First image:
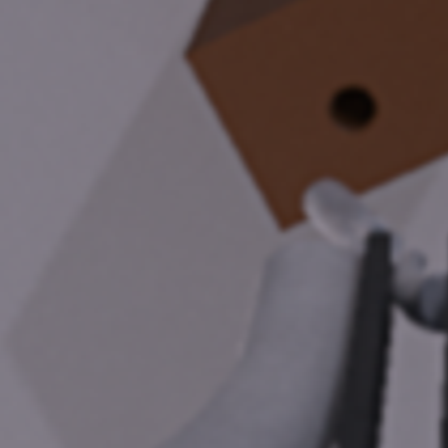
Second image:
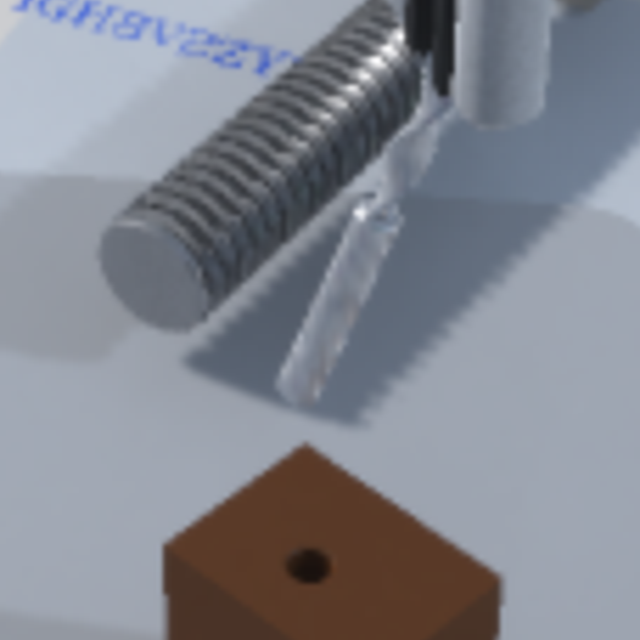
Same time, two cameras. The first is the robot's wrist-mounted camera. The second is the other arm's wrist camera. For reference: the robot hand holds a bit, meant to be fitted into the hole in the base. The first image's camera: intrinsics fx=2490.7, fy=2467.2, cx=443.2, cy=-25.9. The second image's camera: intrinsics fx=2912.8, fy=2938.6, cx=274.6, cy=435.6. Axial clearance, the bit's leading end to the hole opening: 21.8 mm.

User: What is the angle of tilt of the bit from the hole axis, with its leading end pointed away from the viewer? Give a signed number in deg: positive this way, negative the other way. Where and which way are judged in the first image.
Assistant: 15

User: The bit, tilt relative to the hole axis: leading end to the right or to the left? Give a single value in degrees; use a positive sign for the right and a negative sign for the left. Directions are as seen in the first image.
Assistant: -9

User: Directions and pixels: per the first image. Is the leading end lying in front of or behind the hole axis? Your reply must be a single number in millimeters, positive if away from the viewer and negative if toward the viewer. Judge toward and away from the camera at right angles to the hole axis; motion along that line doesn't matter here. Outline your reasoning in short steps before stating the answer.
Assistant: The first image: leading end at (327, 202), hole at (353, 108)
The second image: leading end at (297, 391), hole at (310, 564)
Let g be the gap along the axis, d the offset away from the first image's camera, and s the offset to the right in the first image
s ≈ -0.7 mm
In the first image it looks 8.3 mm out along the axis: 0.32 g + 0.95 d = 8.3
In the second image it looks 15.4 mm out along the axis: 0.69 g - 0.12 d - 0.71 s = 15.4
Solving: g = 21.8 mm, d = 1.4 mm
Answer: 1.4
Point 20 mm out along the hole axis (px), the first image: (339, 181)
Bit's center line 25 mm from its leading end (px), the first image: (370, 243)
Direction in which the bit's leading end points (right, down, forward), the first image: [-0.17, -0.03, 0.98]
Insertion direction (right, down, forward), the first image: [0.02, -0.26, 0.97]
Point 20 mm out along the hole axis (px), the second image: (313, 410)
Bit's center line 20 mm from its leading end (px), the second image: (365, 244)
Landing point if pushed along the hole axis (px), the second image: (294, 560)
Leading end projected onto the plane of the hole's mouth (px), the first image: (343, 121)
